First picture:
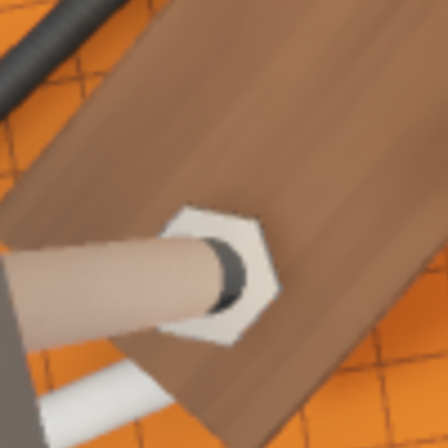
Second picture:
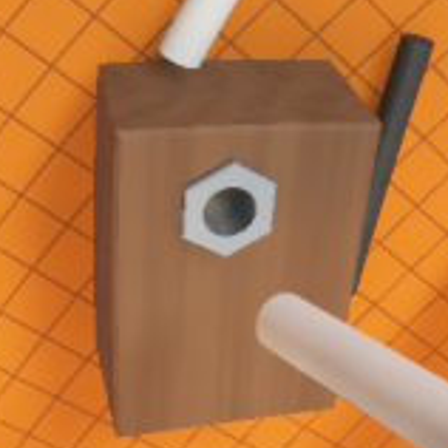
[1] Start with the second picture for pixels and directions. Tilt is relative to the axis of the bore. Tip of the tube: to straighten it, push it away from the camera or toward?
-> Toward
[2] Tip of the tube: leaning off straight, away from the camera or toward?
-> Away
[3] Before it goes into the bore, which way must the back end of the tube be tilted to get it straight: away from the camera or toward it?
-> The back end must be tilted 5.0° away from the camera.
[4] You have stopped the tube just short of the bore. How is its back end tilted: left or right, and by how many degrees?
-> Right, 19.4°
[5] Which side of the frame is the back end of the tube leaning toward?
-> Right
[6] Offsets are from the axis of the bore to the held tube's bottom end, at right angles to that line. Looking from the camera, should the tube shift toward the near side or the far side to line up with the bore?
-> Near side
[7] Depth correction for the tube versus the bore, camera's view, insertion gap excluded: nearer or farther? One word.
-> nearer
